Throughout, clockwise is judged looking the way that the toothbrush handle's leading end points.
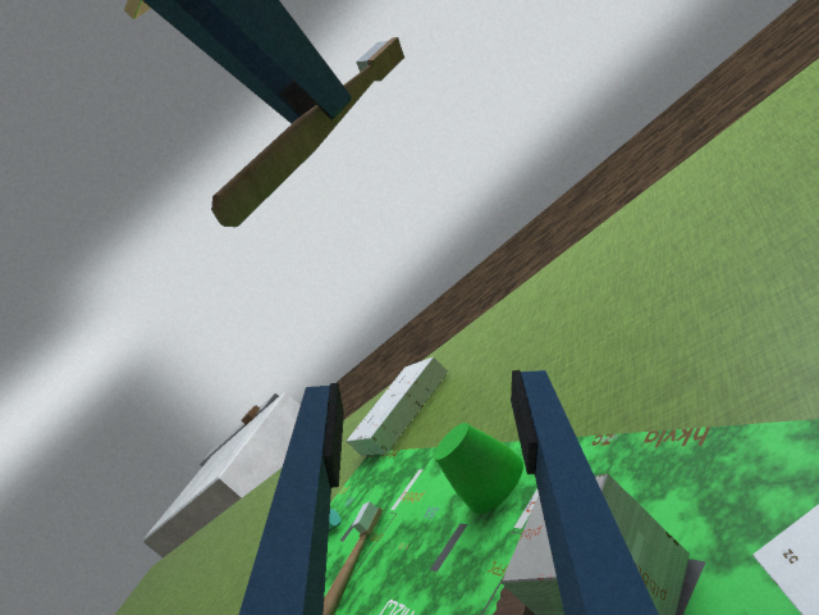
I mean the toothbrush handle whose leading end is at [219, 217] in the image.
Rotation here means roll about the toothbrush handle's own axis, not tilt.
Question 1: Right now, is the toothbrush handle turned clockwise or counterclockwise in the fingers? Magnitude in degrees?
29.9 degrees counterclockwise
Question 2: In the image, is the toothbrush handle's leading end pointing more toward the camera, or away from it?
Toward
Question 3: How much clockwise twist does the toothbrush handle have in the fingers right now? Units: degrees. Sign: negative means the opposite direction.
-29.9
